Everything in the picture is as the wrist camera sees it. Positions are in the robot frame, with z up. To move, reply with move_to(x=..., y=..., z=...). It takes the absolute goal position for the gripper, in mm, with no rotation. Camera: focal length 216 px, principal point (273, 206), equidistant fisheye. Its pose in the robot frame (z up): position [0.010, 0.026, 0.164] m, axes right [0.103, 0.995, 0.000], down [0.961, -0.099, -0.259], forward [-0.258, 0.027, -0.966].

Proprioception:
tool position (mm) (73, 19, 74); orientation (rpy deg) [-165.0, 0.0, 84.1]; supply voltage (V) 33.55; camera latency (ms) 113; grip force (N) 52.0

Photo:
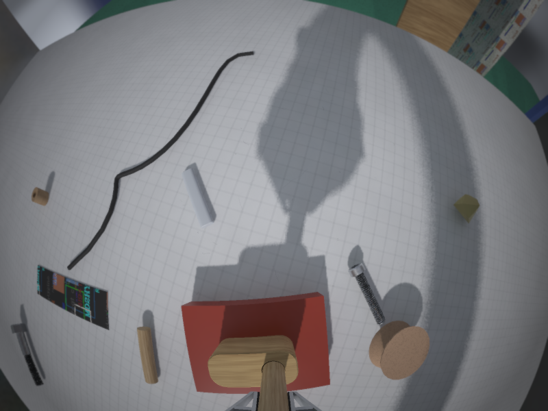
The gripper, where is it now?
(73, 19, 74)
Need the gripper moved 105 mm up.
move_to(x=73, y=19, z=179)
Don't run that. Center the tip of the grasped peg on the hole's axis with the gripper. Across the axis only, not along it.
move_to(x=73, y=19, z=74)
